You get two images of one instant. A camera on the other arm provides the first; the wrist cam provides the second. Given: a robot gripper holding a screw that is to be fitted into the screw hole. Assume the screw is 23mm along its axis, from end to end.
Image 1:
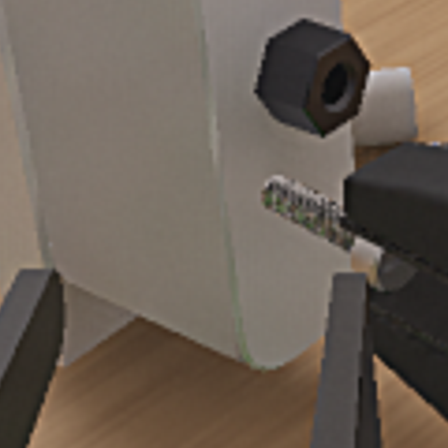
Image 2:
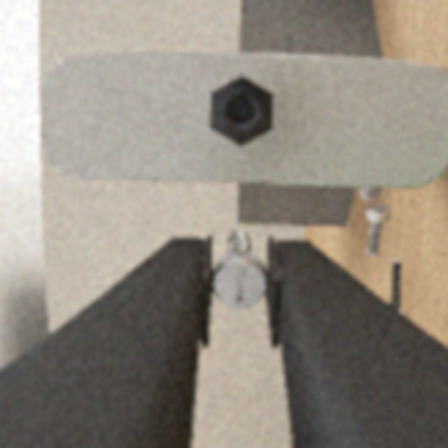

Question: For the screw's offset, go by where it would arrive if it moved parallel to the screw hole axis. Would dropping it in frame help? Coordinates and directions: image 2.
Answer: No
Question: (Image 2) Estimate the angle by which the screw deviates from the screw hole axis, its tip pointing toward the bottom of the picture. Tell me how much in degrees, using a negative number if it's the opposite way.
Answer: -6
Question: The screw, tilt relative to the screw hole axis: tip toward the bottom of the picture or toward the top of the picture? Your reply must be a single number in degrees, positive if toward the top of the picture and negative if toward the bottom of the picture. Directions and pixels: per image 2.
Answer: 6
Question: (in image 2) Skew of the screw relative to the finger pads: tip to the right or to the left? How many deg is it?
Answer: 0°
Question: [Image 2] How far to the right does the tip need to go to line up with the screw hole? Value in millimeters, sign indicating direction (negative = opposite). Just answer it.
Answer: 0
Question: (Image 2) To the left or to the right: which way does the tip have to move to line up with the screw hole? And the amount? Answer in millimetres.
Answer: 0 mm
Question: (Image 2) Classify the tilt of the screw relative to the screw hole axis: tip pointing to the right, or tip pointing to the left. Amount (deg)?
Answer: 2° left
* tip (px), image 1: (274, 191)
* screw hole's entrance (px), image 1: (339, 86)
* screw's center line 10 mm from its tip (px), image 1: (327, 219)
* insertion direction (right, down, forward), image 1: [-0.80, -0.29, 0.53]
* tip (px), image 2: (238, 241)
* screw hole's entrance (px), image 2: (241, 111)
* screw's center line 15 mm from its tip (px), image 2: (239, 267)
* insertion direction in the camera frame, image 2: [0.02, -0.22, 0.98]
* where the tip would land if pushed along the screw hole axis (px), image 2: (239, 231)
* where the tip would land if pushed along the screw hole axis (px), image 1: (216, 168)
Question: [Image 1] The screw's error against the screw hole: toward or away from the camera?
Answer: Toward
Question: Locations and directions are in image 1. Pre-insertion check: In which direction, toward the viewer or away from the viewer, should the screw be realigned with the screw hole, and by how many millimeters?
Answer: Away from the viewer, 20 mm
